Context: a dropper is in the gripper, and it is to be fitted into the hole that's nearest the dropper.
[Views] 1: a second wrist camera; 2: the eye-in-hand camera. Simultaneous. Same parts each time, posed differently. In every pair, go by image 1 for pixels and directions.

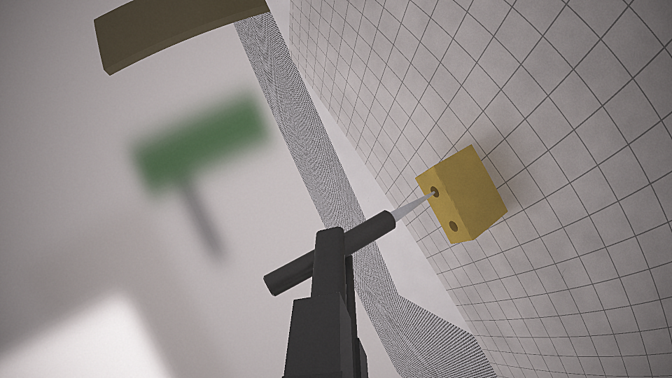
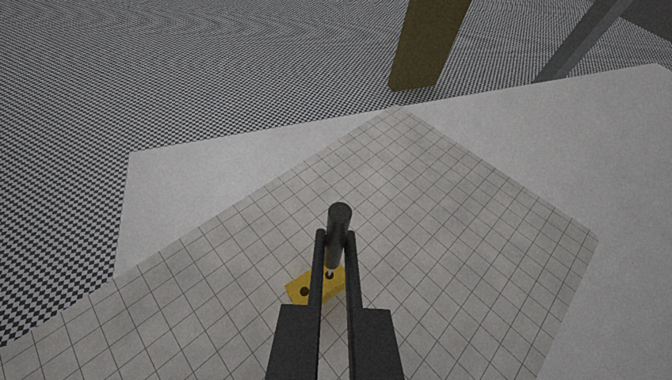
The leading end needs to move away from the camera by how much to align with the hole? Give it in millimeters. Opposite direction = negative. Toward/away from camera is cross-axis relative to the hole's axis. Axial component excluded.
0

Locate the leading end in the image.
(434,192)

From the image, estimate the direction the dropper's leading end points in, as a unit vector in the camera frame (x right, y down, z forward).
[0.85, -0.43, 0.30]

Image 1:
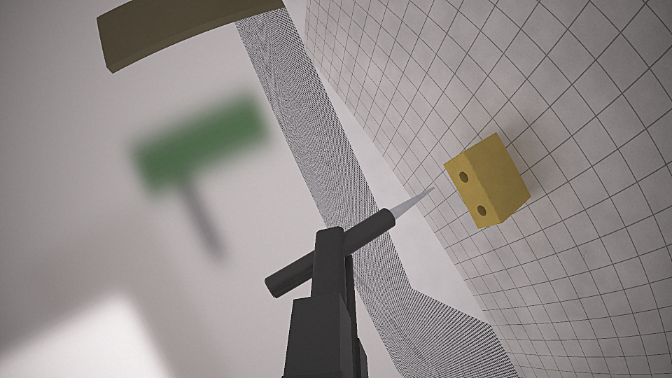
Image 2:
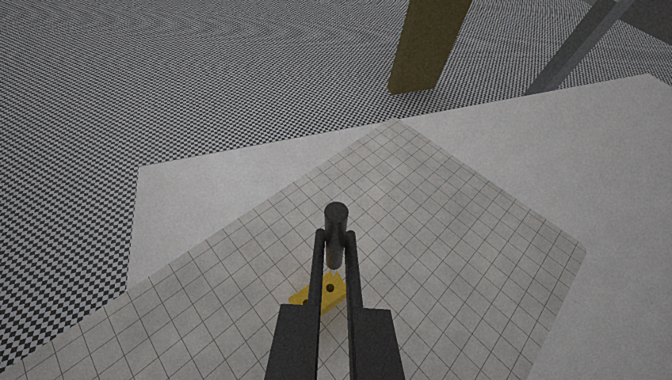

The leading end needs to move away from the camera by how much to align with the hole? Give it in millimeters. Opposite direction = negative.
-3

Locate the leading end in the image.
(433,187)

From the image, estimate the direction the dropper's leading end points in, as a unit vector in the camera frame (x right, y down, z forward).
[0.84, -0.47, 0.27]

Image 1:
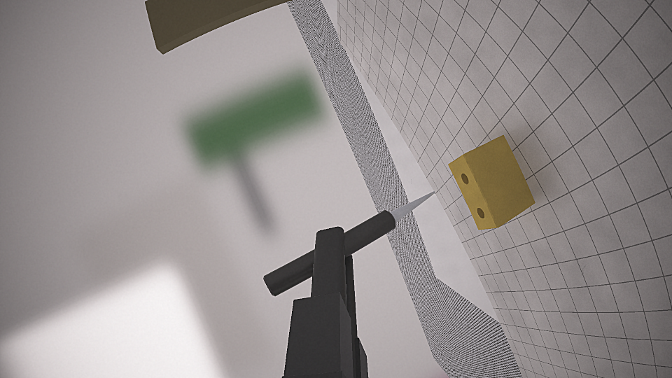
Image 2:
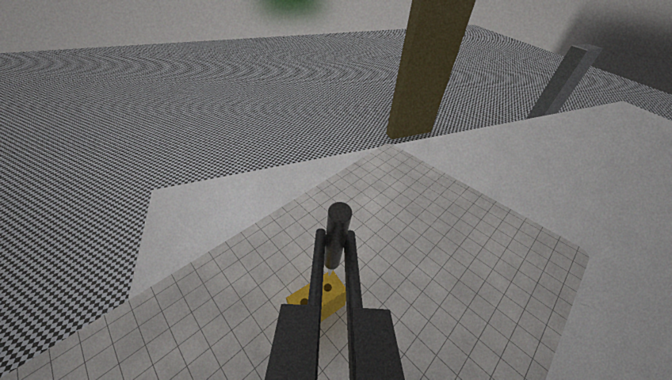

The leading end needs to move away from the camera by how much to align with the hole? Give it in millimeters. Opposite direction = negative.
0

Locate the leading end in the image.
(434,192)

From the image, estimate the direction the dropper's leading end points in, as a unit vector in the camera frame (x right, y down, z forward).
[0.85, -0.43, 0.30]

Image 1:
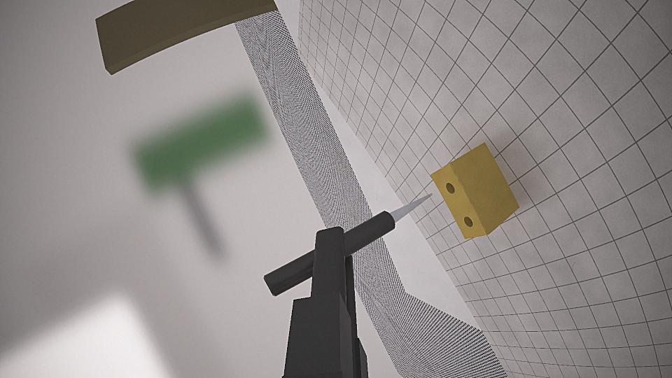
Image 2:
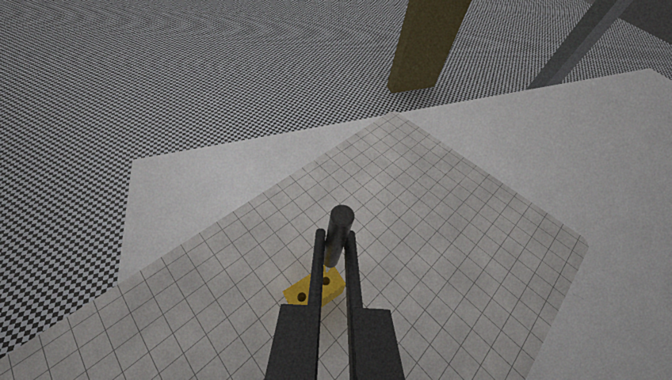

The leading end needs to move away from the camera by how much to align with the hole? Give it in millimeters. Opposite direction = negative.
-4

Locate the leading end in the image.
(431,194)

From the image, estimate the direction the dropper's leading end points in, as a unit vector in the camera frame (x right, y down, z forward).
[0.84, -0.41, 0.34]
